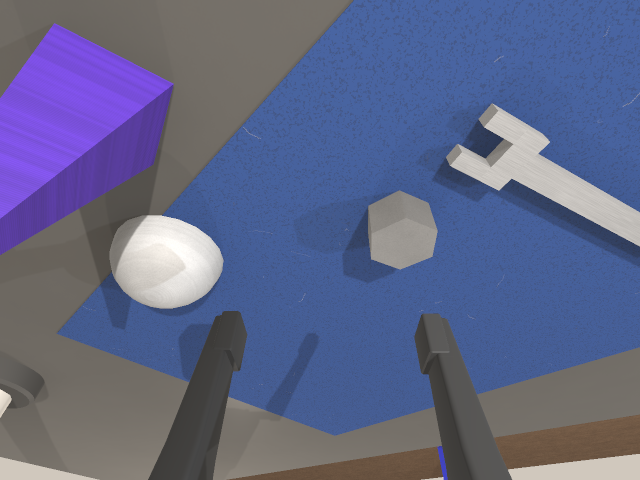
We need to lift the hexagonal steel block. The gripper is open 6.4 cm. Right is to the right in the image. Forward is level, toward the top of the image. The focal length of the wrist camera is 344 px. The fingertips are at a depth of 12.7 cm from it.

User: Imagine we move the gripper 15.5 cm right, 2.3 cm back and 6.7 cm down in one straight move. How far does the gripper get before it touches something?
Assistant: All the way
